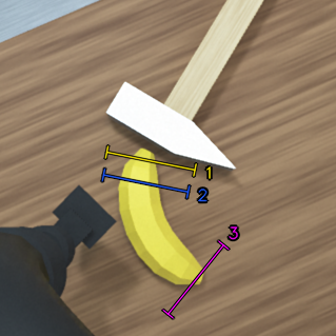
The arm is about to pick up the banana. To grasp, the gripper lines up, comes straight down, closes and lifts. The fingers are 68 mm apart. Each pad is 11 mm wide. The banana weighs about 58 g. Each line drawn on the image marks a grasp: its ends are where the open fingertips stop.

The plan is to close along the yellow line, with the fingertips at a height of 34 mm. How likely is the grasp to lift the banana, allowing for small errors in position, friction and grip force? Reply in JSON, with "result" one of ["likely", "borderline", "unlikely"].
{"result": "unlikely"}
